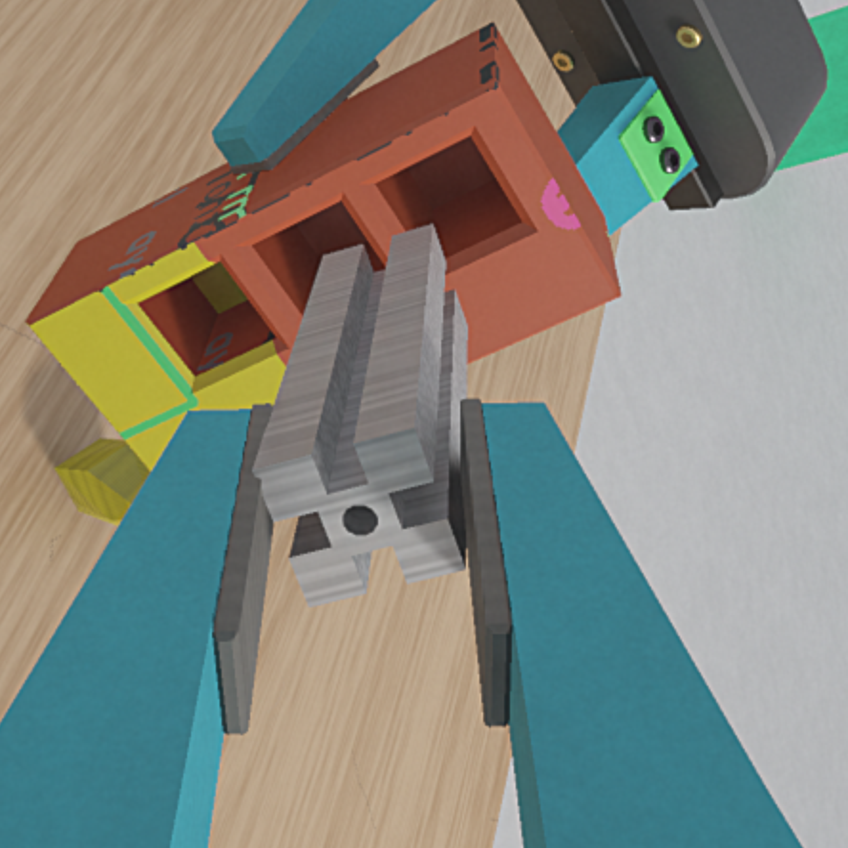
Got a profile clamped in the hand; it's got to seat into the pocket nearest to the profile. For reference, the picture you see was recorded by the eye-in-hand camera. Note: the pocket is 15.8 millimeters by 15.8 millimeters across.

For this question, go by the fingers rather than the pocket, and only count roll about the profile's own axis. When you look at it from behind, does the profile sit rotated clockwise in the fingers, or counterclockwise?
counterclockwise
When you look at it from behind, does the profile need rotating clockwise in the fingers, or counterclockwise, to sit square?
clockwise
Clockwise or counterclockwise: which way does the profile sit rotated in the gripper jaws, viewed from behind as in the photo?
Counterclockwise
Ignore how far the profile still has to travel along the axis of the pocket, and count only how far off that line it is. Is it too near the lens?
No
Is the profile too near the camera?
No
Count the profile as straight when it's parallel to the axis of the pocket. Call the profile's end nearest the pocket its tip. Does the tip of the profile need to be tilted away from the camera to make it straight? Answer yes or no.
no
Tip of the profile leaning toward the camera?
No
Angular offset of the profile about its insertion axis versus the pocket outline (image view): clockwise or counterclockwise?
clockwise
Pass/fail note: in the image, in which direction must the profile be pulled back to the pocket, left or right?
Right
